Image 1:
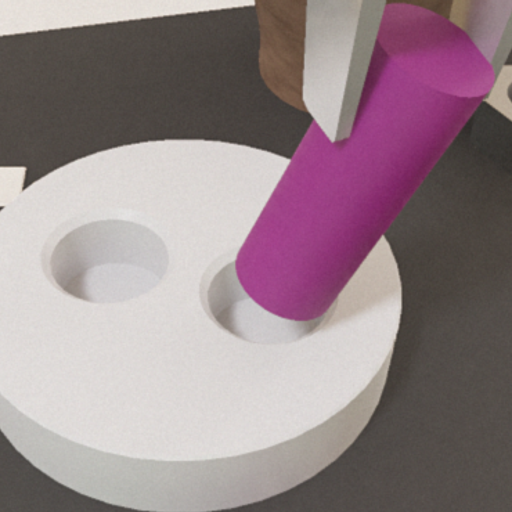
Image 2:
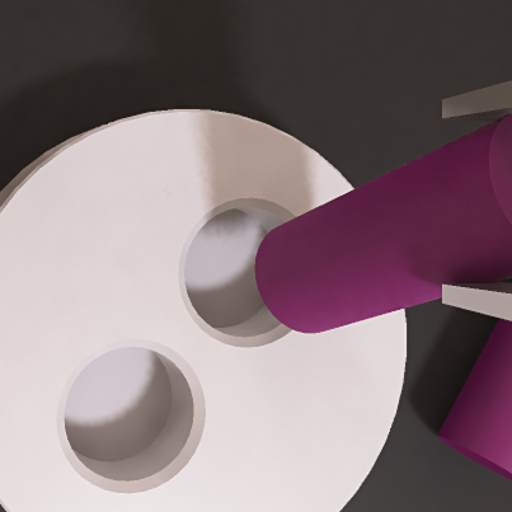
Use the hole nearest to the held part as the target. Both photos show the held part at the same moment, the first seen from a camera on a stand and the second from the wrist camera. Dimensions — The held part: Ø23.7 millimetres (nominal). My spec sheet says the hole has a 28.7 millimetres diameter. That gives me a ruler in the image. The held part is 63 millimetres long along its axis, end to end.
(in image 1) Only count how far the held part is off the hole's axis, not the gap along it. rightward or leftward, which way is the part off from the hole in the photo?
rightward
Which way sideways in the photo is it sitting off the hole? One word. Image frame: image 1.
right
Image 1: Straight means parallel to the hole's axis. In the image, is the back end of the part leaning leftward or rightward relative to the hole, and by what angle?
Rightward, 20°
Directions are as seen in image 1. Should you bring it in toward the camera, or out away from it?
Out away from it
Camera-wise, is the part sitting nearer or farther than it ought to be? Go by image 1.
nearer
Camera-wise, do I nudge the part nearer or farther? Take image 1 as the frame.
farther
